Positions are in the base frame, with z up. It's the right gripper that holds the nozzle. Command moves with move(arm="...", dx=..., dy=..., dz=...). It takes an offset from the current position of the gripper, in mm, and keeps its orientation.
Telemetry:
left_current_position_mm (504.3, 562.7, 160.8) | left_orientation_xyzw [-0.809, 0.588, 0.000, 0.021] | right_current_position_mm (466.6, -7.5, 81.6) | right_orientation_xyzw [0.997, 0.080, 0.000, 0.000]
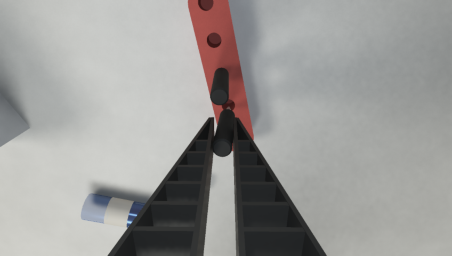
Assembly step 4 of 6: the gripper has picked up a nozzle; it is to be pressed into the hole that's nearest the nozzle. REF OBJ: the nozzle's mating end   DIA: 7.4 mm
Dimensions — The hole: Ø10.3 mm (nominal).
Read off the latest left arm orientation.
[-0.809, 0.588, 0.000, 0.021]
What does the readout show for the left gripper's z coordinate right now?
160.8 mm
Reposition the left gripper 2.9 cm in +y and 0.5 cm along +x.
move(arm="left", dx=5.0, dy=29.0, dz=0.0)
